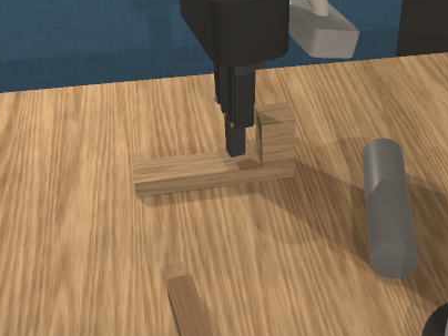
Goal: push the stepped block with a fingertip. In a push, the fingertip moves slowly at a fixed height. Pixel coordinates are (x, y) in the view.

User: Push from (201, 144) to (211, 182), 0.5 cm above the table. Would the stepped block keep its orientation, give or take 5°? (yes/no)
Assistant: no

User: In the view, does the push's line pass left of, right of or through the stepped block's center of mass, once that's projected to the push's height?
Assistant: Left of it
